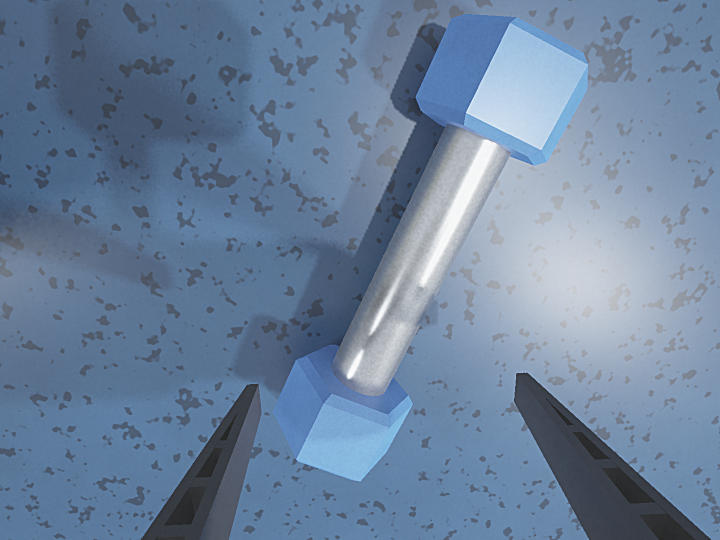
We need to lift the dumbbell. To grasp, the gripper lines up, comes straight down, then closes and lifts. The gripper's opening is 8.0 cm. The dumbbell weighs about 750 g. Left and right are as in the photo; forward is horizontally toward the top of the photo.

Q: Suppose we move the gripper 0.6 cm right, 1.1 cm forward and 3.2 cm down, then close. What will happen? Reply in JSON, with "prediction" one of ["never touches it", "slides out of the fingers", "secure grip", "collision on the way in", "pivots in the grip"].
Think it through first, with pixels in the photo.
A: Open fingertips: [289, 322] and [504, 313]
Their height above the table: 2.7 cm
Way in: clear.
The fingers overlap it by 0.8 cm from their tips.
They meet a corner or a slope.
That's too steep for friction to hold.
Answer: {"prediction": "slides out of the fingers"}
